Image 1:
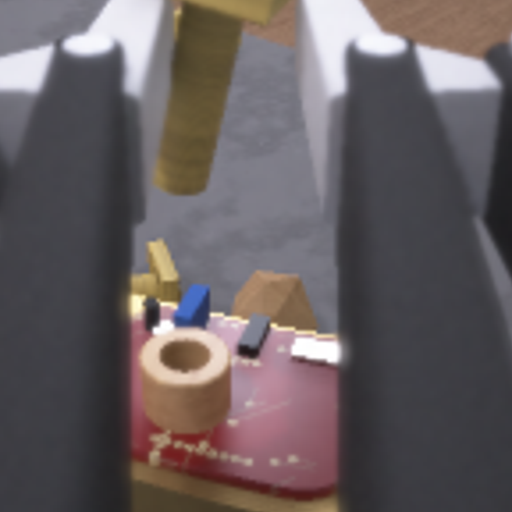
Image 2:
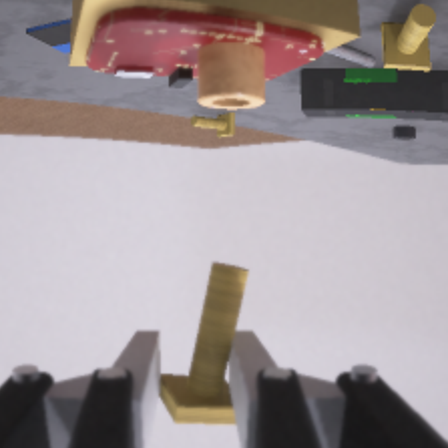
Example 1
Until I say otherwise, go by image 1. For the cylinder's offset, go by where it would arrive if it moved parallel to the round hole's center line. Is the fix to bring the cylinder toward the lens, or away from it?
Away from the lens, 2.6 mm.
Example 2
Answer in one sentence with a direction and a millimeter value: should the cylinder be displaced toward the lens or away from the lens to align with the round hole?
It should be displaced 2.6 mm away from the lens.
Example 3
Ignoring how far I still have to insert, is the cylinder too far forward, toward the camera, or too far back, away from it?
It's too far forward.
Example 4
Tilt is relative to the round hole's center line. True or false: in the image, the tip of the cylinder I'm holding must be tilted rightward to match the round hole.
True
